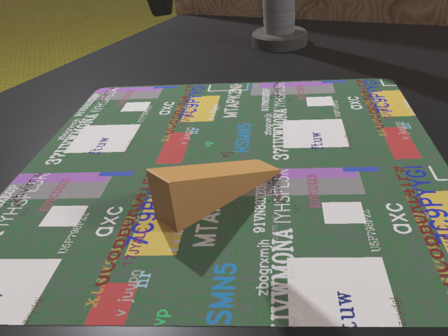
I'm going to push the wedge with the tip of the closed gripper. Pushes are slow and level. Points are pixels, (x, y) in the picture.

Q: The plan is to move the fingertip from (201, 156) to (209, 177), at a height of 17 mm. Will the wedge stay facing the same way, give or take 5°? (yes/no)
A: no
